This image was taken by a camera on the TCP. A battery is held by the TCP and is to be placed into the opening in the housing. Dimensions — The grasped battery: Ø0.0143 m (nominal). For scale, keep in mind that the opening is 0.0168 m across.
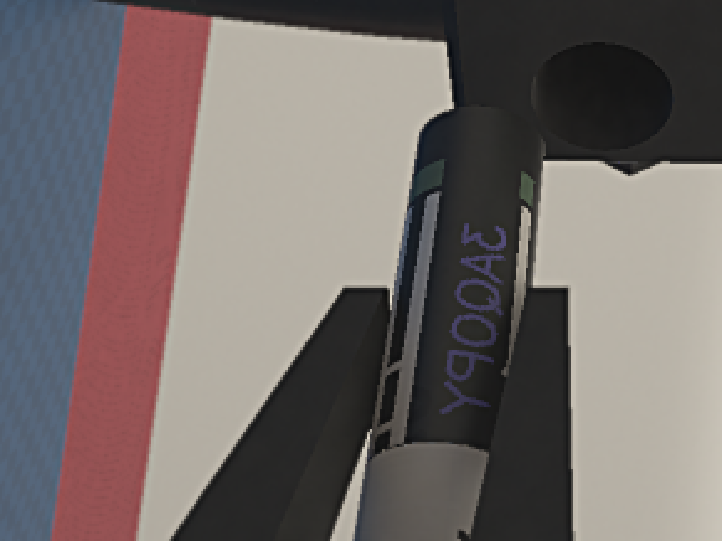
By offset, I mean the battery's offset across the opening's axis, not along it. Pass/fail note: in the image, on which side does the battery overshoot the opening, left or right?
Left
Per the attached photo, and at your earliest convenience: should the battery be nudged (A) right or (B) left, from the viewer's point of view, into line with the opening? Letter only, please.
A
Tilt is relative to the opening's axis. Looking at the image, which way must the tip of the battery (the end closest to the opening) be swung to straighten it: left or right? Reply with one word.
right
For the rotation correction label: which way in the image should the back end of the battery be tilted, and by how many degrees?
Left, 3°
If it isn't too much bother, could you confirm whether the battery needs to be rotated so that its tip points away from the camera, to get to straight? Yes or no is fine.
Yes
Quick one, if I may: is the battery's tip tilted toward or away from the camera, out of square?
Toward
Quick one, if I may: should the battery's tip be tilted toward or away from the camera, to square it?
Away
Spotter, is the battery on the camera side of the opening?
No
